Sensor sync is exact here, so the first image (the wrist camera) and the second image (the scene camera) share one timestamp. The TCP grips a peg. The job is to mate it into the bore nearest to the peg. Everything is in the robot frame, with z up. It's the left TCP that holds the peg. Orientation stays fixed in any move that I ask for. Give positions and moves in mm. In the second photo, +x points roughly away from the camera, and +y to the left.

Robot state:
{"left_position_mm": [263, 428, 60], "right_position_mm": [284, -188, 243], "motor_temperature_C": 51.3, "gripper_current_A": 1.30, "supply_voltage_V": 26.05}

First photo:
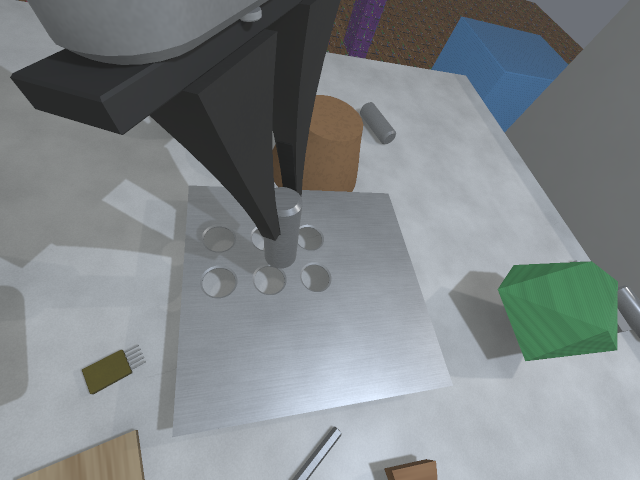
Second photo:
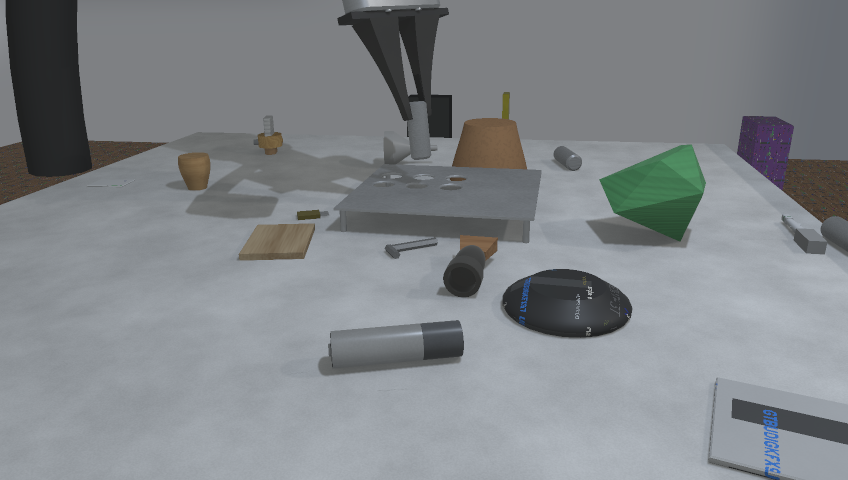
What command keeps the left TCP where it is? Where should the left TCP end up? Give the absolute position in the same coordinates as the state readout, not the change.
[263, 428, 60]
